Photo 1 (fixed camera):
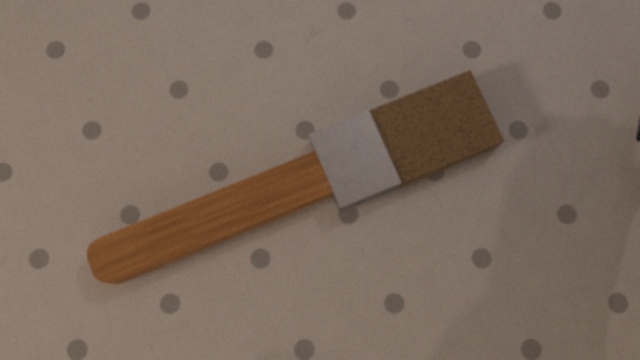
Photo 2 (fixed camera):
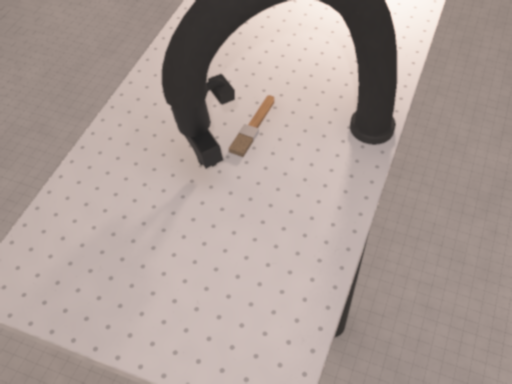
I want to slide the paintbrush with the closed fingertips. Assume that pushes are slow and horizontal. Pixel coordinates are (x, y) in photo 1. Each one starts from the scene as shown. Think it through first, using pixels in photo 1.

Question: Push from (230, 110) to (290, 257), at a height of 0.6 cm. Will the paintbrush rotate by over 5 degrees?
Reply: Center of mass: (317, 176)
Looking along the push, its line passes 2.2 cm right of the center of mass.
Pushing on the right turns it counterclockwise.
Answer: Yes.

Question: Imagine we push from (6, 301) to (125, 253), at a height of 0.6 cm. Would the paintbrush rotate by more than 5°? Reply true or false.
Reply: Center of mass: (317, 176)
The line of the push goes through the center of mass.
That leaves almost no lever to turn it.
Answer: false
